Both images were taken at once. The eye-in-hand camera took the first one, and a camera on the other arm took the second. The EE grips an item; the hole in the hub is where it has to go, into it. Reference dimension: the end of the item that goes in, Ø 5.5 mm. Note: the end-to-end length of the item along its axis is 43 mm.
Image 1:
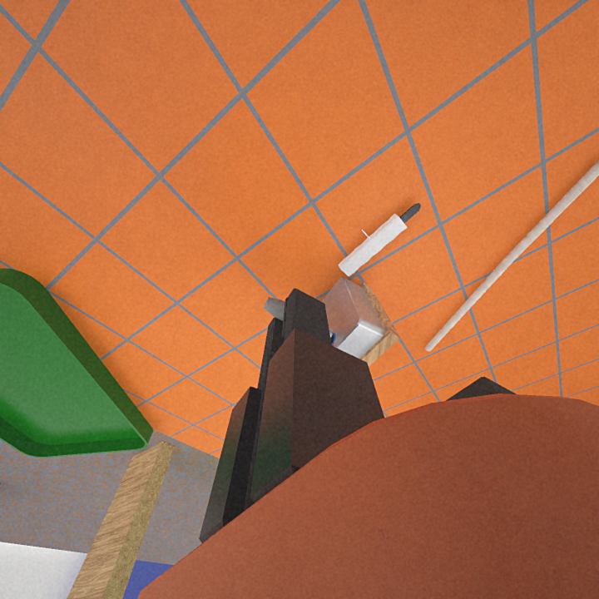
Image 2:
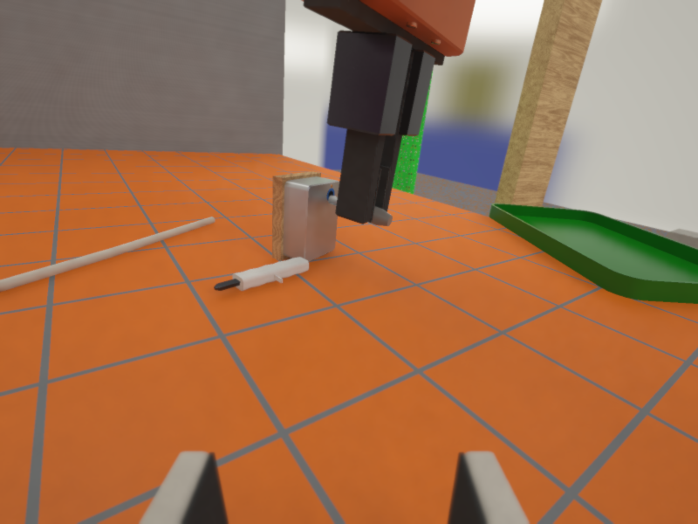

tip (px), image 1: (331, 334)
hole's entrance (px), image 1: (330, 339)
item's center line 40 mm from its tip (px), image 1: (271, 305)
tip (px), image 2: (329, 198)
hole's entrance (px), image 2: (330, 195)
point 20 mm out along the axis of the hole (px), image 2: (357, 200)
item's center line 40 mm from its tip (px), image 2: (384, 219)
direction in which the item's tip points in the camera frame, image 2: [-0.85, -0.37, 0.37]
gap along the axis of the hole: 0.6 mm
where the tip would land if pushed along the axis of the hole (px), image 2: (328, 198)
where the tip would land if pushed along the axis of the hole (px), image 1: (332, 335)

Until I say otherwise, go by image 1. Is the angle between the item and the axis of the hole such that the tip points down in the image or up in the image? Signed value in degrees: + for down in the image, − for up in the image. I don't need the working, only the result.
2.6

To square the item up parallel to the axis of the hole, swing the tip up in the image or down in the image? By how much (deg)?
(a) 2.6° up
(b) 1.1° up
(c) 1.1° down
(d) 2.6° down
a

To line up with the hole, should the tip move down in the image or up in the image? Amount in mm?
down, 2.8 mm

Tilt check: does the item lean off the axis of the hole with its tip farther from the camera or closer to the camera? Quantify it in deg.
closer, 7.2°

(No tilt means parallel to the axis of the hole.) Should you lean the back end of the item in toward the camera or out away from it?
toward

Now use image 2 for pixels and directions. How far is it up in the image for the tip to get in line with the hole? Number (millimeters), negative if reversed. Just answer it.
2.4
